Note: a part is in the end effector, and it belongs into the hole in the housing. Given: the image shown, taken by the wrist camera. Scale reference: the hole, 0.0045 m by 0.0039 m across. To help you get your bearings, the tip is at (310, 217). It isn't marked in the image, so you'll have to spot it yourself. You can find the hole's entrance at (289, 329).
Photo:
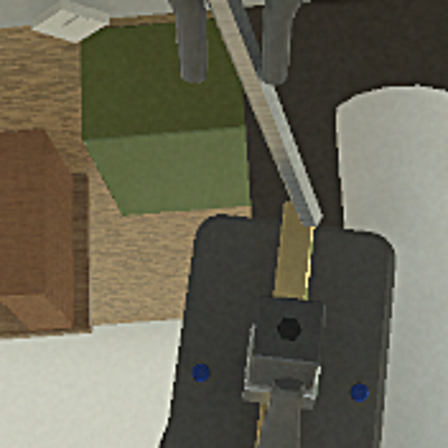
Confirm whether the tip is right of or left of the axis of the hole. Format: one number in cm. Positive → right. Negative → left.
0.01
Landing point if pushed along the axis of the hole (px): (305, 243)

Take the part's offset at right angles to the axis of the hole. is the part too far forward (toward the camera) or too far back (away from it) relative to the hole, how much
too far back, 15.6 mm

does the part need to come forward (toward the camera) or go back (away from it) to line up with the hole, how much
forward, 15.6 mm
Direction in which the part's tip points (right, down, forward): [0.18, 0.38, 0.90]
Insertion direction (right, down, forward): [-0.01, 0.37, 0.93]
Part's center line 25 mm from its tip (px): (288, 160)
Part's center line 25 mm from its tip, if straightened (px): (320, 163)

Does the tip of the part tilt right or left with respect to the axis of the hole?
Right

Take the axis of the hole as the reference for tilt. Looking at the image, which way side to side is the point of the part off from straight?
Right
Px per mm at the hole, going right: 5.9

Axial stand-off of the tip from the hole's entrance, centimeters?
Can't tell exactly from nearly end-on: probably 0.30 to 2.60 cm. A side view would help.
